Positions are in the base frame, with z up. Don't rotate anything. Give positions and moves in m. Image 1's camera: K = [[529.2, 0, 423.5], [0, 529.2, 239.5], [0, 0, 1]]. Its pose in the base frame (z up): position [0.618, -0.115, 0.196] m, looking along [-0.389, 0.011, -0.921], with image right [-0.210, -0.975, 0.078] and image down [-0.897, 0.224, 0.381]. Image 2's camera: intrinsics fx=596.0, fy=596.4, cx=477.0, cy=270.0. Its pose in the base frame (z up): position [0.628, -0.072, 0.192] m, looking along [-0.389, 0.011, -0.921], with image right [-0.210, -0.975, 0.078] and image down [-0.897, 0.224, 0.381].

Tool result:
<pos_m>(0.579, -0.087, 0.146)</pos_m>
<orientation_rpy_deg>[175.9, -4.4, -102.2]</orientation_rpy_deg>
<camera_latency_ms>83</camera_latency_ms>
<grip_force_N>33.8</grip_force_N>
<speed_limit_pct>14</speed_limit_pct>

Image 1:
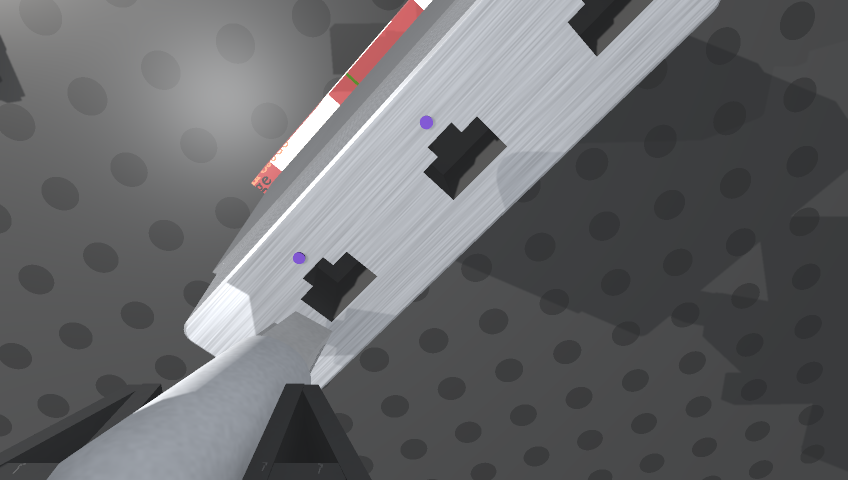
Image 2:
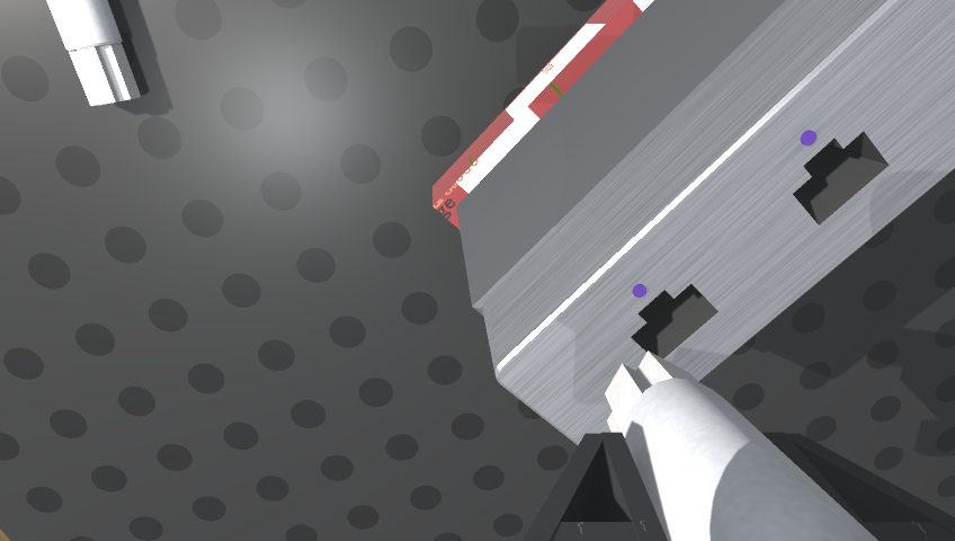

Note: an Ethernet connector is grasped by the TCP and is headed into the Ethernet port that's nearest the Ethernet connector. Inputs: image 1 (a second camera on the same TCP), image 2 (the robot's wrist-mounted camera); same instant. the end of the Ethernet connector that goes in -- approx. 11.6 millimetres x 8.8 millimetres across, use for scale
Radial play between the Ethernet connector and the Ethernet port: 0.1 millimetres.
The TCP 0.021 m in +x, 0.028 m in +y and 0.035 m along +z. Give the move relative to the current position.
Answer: (0.021, 0.028, 0.035)
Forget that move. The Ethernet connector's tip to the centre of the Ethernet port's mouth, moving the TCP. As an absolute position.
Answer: (0.584, -0.095, 0.138)
